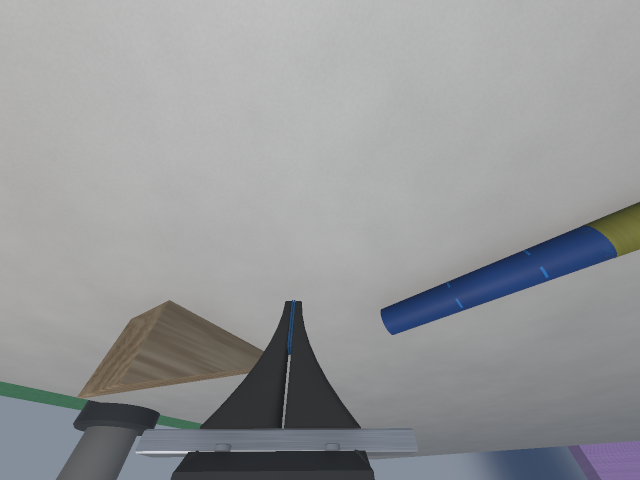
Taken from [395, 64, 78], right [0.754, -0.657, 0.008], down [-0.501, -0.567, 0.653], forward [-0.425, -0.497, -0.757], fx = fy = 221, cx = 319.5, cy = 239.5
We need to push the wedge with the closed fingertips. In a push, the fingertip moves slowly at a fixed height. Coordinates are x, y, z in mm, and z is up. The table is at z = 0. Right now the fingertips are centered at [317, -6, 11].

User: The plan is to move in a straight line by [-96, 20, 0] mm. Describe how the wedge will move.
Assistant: It slides, and turns counterclockwise by about 30° (seen from above).
